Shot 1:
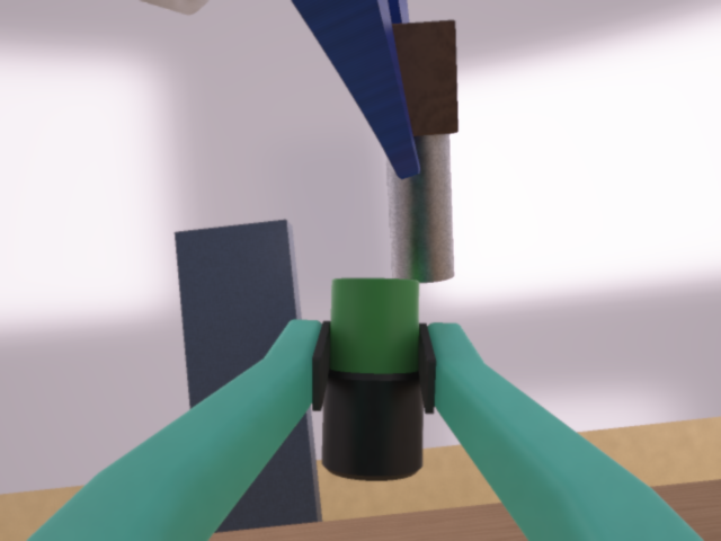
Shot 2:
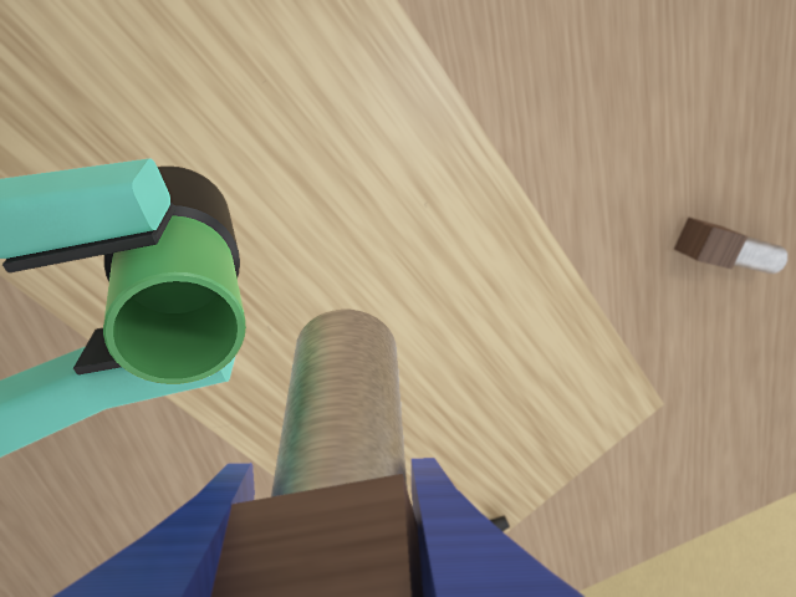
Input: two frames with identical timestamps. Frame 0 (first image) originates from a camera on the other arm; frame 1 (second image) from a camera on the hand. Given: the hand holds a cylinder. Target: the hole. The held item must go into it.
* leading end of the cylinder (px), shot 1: (423, 276)
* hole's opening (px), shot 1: (375, 280)
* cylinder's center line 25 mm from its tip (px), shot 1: (419, 194)
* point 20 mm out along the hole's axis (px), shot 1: (376, 204)
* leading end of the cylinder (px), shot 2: (346, 351)
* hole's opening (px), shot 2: (177, 332)
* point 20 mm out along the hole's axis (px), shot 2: (180, 408)
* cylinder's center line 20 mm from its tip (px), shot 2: (343, 425)
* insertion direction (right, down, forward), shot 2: [-0.31, -0.52, 0.80]
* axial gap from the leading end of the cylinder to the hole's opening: 2.7 mm
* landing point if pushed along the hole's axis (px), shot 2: (342, 343)
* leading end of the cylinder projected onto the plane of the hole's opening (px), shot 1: (423, 285)
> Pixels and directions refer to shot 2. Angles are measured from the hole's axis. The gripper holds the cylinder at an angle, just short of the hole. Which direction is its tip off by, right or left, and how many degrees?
Right, 15 degrees
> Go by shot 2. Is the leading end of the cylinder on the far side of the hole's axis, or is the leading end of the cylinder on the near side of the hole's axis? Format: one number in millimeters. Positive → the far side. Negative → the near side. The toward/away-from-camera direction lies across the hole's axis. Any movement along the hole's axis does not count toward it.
+11.3
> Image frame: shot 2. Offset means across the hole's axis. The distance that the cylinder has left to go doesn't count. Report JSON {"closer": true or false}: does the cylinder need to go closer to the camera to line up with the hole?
{"closer": true}
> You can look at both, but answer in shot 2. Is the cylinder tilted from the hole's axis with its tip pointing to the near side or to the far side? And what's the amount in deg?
3° to the far side
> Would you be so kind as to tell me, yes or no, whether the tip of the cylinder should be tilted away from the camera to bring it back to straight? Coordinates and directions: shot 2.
No
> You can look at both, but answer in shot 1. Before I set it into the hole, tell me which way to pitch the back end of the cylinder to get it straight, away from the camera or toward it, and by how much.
Away from the camera by 15°
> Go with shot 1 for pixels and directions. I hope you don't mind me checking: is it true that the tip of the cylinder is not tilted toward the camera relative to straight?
Yes
